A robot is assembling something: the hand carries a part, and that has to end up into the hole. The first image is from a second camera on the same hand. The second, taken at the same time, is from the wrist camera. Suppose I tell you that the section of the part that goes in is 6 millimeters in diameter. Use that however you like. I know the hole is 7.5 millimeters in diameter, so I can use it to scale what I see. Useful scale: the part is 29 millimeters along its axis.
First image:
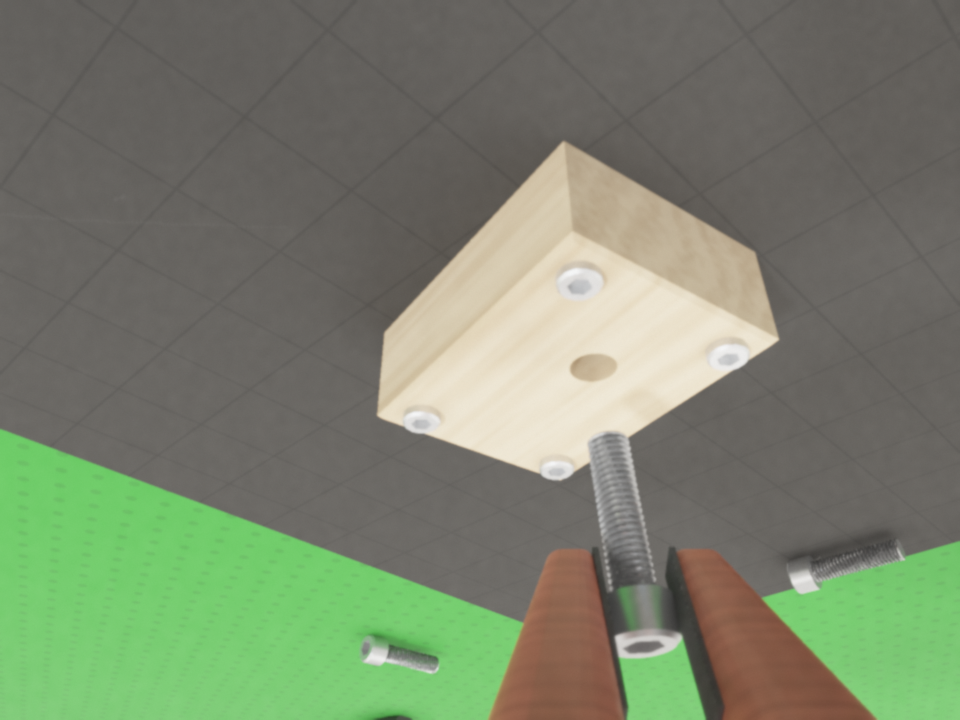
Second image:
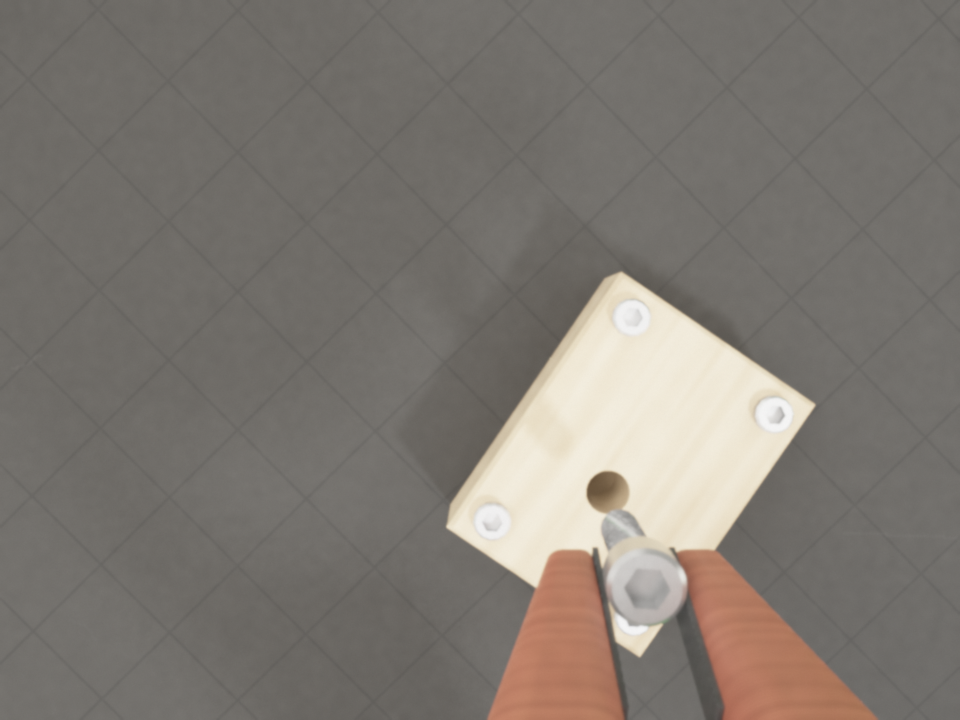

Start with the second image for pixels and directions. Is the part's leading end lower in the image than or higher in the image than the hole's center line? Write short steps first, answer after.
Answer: Tip at (619, 527), hole at (607, 492)
Gap along the axis ≈ 14.6 mm
Pushed straight in, it lands at (604, 506)
Its miss has a component of 14.7 px toward the bottom of the picture
Scale that way ≈ 5.9 px/mm
Offset = 14.7 / 5.9 = 2.5 mm
So: Lower

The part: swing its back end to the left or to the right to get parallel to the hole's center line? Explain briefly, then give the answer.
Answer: Tip at (619, 527)
20 mm back along its center line: (636, 566)
If it were straight, that would be at (646, 565)
The difference has a component of 9.2 px to the left
At about 7.89 px/mm, that's 9.2 / 7.89 = 1.2 mm
Its back end leans asin(1.2 / 20) = 3° that way, so its tip points to the right
So: Right
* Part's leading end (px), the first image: (607, 440)
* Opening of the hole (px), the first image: (593, 367)
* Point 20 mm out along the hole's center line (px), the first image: (605, 482)
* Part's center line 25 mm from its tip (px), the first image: (637, 613)
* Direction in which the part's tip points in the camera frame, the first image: [-0.06, -0.80, 0.60]
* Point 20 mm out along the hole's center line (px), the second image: (629, 519)
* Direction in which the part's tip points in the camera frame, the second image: [0.06, -0.04, 1.00]
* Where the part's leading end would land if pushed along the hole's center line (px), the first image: (598, 358)

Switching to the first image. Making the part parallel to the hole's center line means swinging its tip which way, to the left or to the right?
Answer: Right

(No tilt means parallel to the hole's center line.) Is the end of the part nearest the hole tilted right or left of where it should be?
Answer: left
